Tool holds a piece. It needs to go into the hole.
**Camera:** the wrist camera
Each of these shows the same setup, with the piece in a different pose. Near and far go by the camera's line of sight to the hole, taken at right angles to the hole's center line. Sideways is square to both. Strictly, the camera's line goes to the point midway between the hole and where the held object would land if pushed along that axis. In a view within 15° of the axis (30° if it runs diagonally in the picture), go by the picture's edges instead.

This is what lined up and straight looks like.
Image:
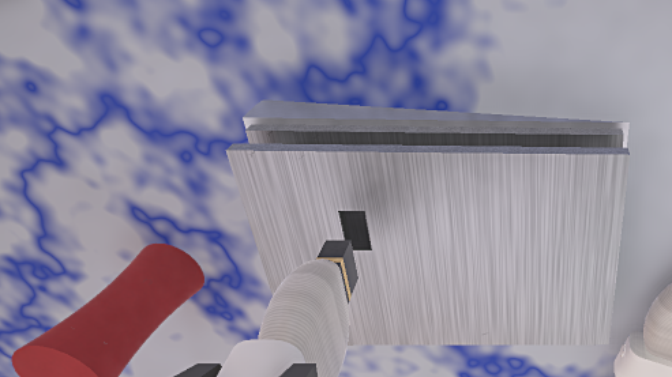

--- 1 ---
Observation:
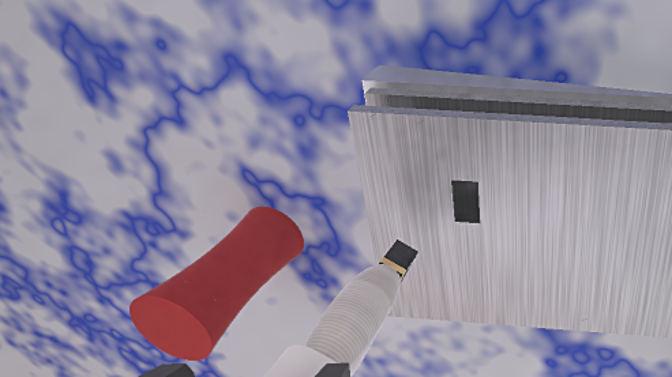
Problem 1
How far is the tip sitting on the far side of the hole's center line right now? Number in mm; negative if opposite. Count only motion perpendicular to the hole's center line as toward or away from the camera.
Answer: 9.6
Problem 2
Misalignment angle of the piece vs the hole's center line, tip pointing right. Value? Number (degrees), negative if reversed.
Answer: 6.6
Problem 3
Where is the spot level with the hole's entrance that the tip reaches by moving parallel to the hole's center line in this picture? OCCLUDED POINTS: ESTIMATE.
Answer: [417, 226]

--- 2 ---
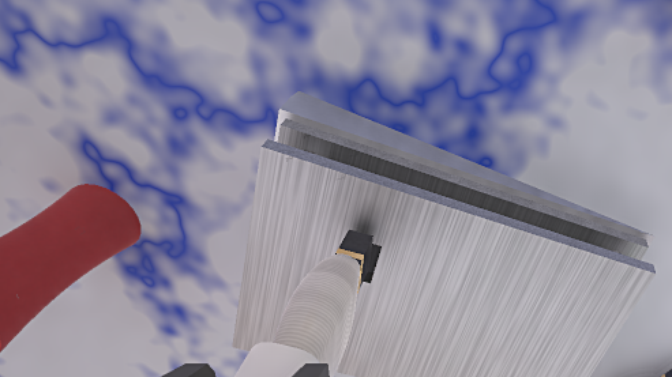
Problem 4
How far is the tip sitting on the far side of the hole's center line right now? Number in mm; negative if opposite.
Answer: -2.8
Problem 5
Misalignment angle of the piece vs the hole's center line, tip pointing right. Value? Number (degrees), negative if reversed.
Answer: 3.0
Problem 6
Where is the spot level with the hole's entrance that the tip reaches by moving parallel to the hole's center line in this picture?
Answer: [360, 247]

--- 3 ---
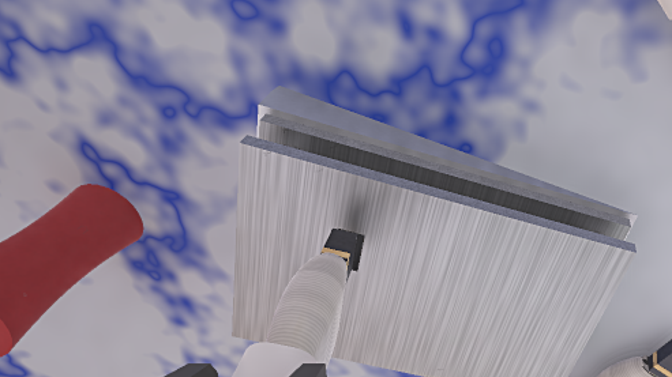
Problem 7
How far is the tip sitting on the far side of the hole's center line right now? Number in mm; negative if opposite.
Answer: -3.5
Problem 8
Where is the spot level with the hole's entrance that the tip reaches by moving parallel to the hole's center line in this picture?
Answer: [348, 235]

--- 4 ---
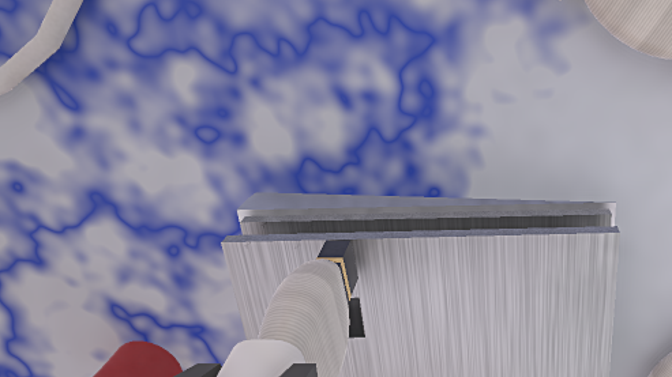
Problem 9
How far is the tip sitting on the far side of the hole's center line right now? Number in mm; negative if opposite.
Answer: -12.1
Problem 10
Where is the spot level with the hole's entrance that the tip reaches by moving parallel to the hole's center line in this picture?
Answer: [344, 256]
